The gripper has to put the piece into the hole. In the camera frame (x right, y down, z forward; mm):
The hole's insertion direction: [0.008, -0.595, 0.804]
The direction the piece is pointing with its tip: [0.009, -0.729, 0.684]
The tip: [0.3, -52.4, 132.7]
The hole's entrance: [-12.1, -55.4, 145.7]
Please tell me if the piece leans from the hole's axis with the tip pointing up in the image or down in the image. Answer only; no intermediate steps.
Up
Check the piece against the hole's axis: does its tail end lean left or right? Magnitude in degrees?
0°
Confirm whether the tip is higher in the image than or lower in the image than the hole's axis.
Higher
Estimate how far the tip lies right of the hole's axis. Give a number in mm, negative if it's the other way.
13
